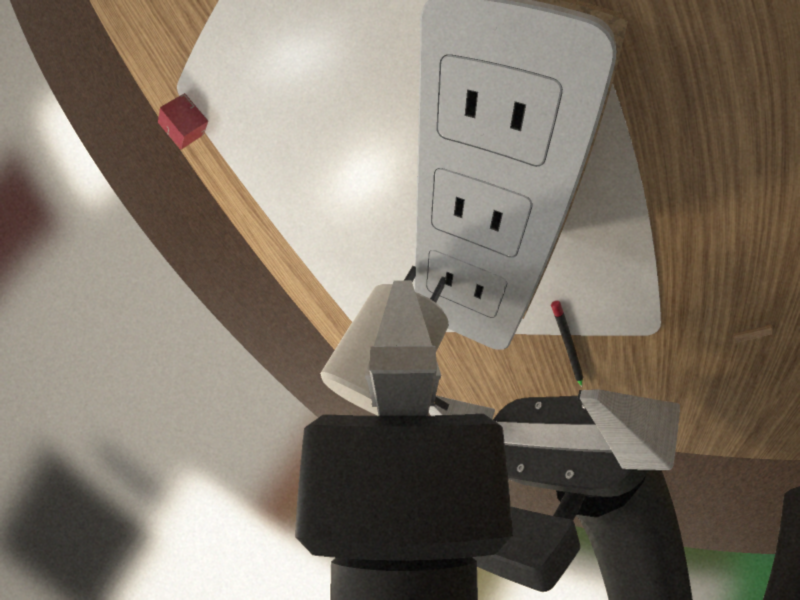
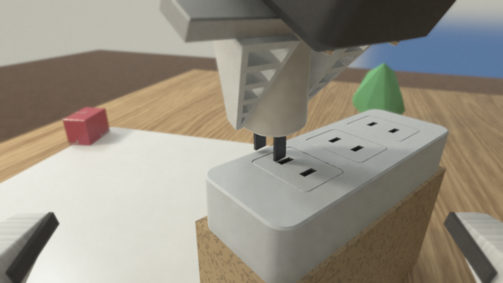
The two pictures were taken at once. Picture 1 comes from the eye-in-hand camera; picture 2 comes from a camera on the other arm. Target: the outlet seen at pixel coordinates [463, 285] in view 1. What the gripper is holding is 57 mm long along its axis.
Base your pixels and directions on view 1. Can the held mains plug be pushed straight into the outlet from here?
No. Swing the held mains plug's rear end 4° left and 5° to the near side, pivoting on its leading end. Move the held mains plug 13.8 mm right and 5.5 mm to the near side. Then guide it straight in.
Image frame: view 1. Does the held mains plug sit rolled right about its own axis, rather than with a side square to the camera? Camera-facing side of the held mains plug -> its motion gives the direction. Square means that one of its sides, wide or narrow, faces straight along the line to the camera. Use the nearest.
no
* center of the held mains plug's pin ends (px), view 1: (428, 275)
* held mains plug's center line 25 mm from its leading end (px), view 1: (401, 325)
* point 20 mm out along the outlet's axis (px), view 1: (441, 323)
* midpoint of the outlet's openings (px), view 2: (296, 166)
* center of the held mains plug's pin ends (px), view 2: (269, 153)
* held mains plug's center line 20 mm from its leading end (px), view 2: (269, 113)
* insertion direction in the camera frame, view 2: [-0.01, 0.91, 0.41]
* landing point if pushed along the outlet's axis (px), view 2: (269, 155)
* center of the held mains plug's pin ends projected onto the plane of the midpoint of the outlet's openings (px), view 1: (429, 274)
